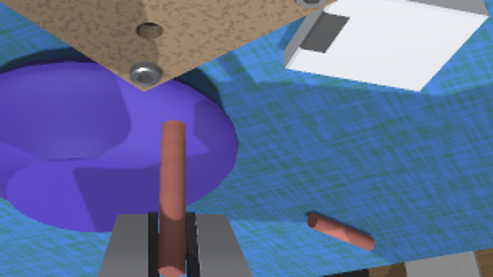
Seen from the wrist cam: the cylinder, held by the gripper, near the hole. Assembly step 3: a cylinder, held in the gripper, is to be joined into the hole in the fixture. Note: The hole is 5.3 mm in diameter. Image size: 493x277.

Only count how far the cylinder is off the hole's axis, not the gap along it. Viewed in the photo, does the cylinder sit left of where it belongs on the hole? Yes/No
No

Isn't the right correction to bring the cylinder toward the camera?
Yes

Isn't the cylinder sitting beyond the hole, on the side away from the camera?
Yes
